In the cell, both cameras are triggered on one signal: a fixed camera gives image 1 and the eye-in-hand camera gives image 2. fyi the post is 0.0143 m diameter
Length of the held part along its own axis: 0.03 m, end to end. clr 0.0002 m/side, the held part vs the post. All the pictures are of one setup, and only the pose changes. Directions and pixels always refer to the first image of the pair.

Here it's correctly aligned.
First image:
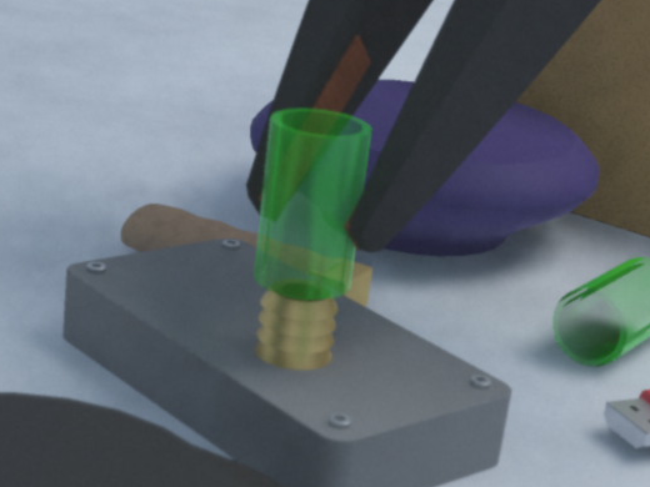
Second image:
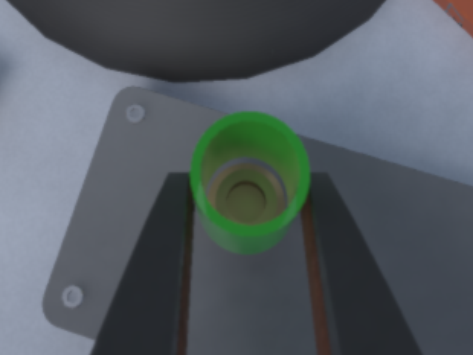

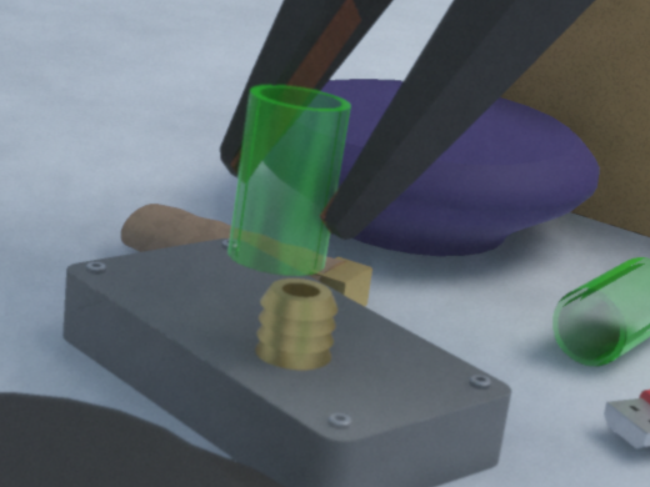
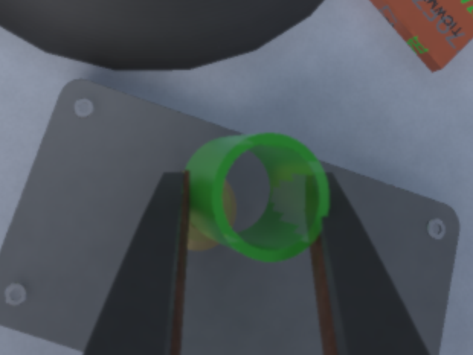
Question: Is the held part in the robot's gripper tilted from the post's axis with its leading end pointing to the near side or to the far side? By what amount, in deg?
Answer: 3° to the near side
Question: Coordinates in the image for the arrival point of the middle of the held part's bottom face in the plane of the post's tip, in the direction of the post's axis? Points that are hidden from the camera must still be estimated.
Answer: (272, 287)
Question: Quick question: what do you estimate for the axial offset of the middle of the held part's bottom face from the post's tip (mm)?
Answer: 5.5

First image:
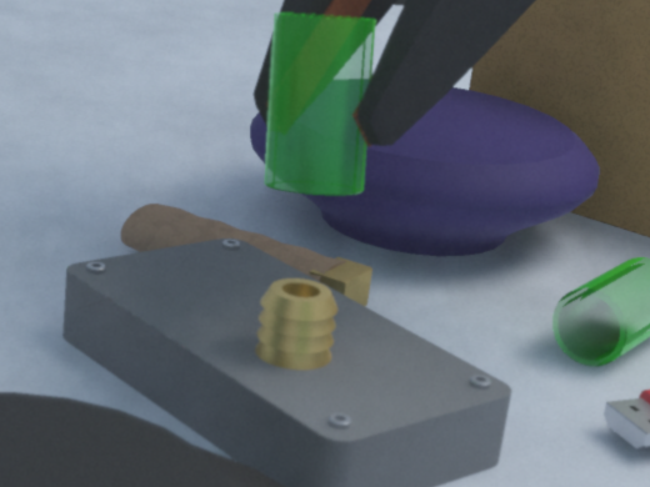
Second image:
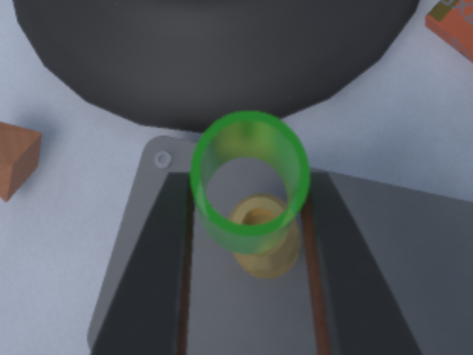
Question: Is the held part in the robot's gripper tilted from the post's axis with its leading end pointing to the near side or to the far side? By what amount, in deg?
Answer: 10° to the near side
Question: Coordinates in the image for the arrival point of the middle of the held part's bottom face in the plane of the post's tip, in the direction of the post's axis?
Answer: (301, 290)
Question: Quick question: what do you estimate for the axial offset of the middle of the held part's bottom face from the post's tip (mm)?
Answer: 19.7

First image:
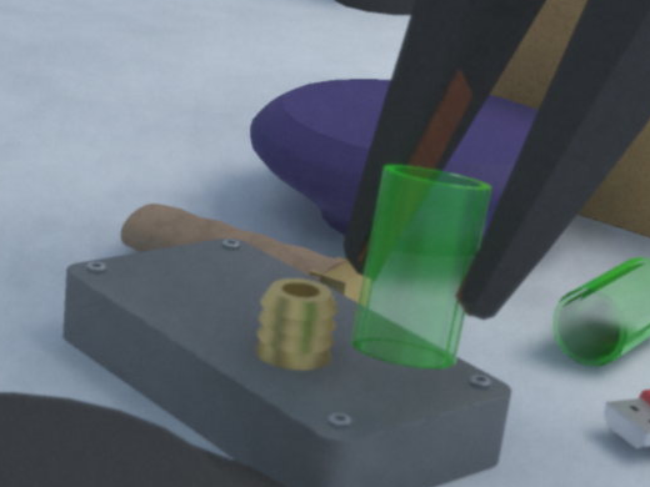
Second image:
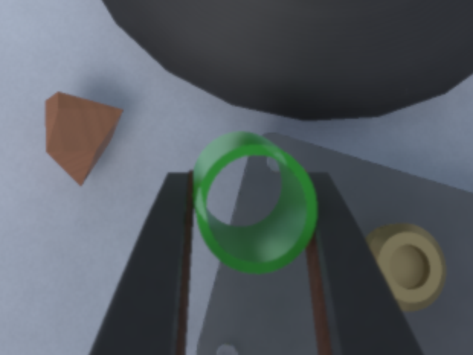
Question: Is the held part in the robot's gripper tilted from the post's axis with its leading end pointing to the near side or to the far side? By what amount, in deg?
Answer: 10° to the near side
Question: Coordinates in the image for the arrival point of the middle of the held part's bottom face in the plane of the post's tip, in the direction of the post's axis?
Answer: (401, 362)
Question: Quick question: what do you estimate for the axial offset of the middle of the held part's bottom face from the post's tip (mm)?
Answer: 1.7
